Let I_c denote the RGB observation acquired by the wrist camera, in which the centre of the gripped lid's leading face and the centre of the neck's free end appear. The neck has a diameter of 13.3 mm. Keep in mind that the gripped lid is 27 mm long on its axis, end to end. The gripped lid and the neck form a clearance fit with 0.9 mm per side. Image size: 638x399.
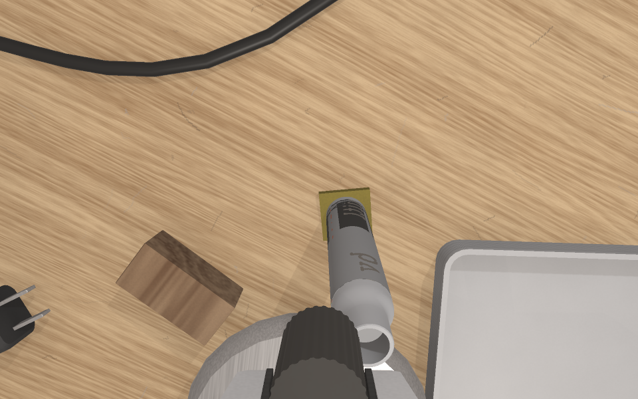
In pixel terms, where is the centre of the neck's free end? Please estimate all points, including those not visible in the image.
[368, 346]
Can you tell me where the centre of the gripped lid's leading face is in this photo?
[320, 342]
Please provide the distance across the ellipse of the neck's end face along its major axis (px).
51
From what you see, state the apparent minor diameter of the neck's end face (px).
43
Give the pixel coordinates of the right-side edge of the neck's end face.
[394, 344]
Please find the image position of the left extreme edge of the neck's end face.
[343, 348]
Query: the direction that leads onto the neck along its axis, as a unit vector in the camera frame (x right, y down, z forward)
[0.00, -0.31, 0.95]
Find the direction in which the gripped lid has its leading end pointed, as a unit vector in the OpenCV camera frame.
[0.02, -0.15, 0.99]
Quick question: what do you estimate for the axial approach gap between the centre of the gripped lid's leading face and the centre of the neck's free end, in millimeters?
2
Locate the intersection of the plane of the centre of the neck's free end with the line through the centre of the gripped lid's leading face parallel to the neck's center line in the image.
[320, 338]
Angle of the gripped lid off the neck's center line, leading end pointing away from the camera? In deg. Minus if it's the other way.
+10
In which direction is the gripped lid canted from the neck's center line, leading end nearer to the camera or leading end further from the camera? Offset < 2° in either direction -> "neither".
Further
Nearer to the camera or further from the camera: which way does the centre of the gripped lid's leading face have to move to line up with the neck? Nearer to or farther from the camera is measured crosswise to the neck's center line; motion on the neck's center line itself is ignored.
Further
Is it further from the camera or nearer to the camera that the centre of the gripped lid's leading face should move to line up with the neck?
Further
